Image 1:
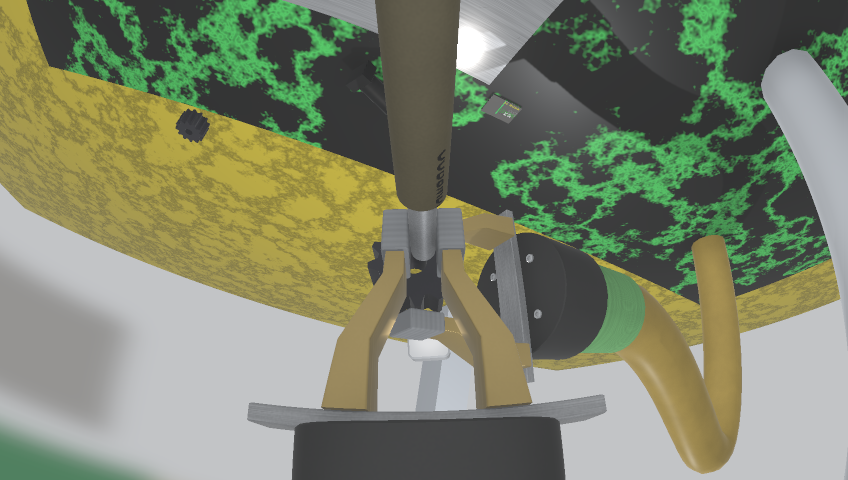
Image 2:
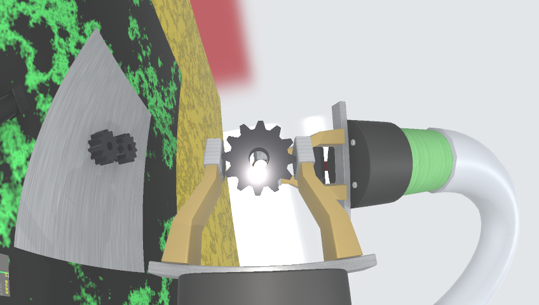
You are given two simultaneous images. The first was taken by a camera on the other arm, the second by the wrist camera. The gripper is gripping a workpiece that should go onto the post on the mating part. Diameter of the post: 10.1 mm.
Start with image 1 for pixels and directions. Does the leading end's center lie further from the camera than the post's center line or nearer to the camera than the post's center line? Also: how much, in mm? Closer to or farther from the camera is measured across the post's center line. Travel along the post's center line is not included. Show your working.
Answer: Leading end at (414, 261), post at (423, 249)
Gap along the axis ≈ 14.5 mm
Pushed straight on, it lands at (412, 247)
Its miss has a component of 3.3 px further from the camera
Scale that way ≈ 2.14 px/mm
Offset = 3.3 / 2.14 = 1.5 mm
Final answer: Further, 1.5 mm
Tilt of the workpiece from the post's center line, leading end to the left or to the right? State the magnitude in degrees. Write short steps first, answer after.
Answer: Leading end at (414, 261)
20 mm back along its center line: (414, 278)
If it were straight, that would be at (415, 278)
The difference has a component of 0.7 px to the left
At about 1.98 px/mm, that's 0.7 / 1.98 = 0.4 mm
Its rear end leans asin(0.4 / 20) = 1° that way, so its leading end points to the right
Final answer: Right, 1°
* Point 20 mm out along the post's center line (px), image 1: (423, 269)
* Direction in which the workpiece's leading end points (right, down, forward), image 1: [0.01, -0.48, -0.88]
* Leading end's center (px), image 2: (258, 160)
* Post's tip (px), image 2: (260, 166)
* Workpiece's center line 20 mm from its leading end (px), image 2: (259, 157)
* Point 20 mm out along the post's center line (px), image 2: (261, 166)
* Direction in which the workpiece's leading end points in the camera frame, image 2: [-0.05, 0.09, 0.99]
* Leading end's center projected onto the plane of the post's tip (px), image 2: (258, 160)
